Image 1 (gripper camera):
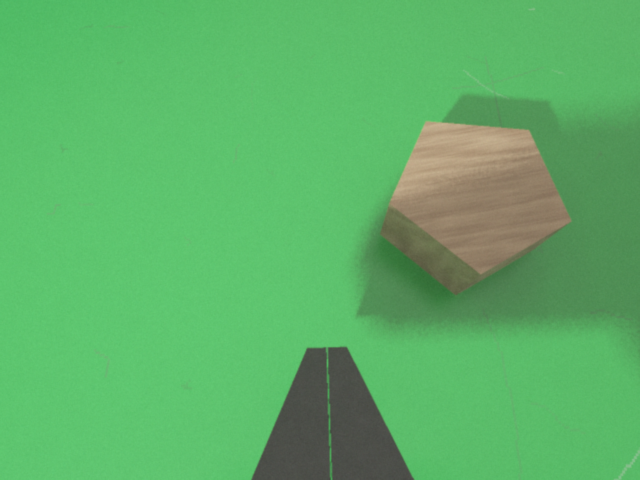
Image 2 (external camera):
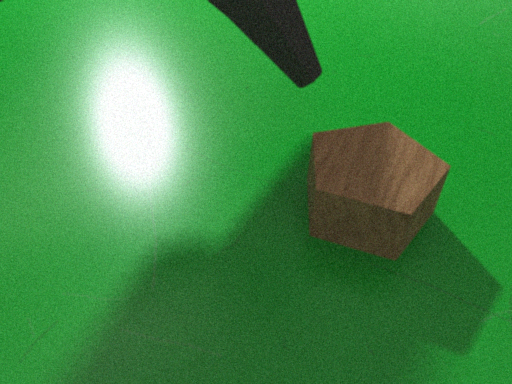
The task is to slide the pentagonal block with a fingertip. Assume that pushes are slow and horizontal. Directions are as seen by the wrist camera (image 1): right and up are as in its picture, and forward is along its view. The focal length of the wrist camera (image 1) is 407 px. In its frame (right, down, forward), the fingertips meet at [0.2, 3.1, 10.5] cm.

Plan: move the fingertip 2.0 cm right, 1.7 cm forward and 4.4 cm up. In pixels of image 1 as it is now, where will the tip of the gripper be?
[393, 193]

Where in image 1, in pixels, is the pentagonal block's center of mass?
[466, 204]

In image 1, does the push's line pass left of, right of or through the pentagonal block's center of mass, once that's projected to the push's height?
Left of it

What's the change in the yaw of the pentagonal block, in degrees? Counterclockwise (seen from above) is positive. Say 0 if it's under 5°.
-18
